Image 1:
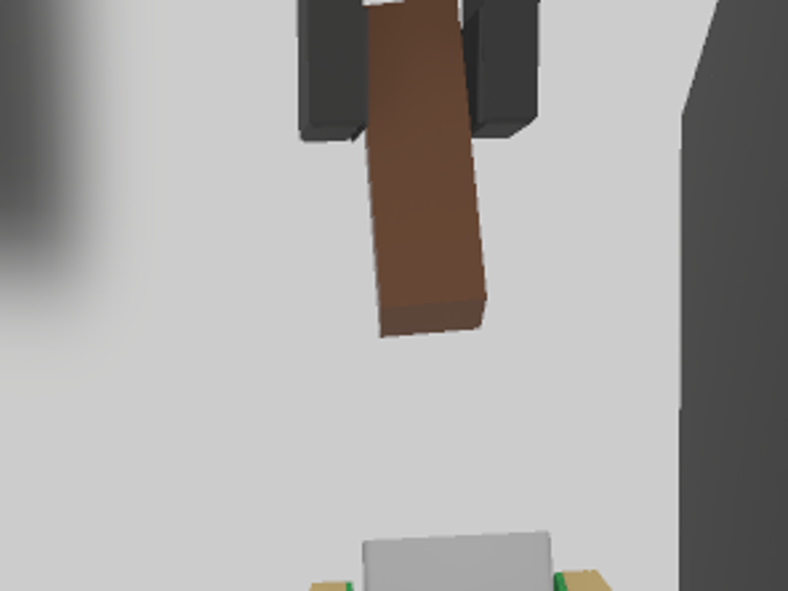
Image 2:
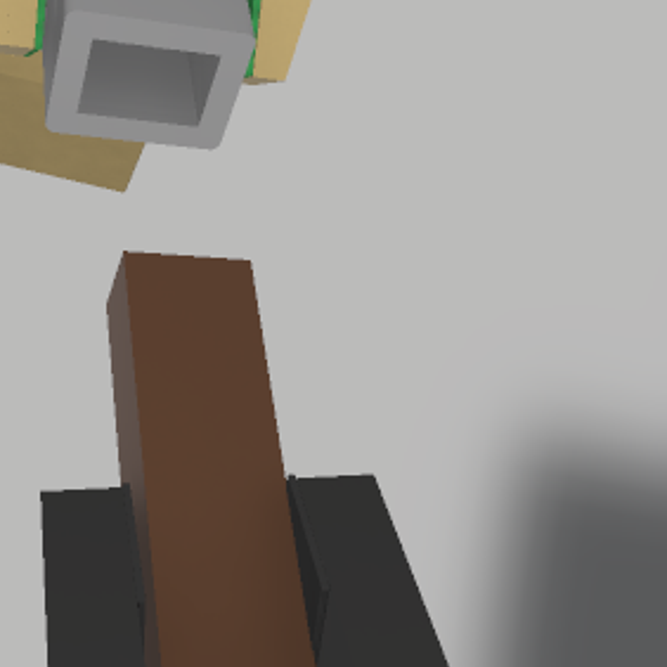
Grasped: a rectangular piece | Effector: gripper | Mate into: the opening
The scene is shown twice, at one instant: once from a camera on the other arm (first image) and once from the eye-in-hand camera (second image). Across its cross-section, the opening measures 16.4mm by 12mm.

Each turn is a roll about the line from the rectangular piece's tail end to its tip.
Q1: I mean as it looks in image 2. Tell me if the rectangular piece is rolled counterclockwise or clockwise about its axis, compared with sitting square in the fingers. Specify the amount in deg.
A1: 9 degrees clockwise
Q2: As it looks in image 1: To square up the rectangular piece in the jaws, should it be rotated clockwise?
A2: yes
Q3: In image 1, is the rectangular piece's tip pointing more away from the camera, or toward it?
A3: toward
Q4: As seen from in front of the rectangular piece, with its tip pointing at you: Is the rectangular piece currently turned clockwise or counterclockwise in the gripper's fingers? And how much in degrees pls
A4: 9 degrees counterclockwise
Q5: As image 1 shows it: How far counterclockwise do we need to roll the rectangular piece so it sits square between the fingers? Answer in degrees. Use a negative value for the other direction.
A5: -9
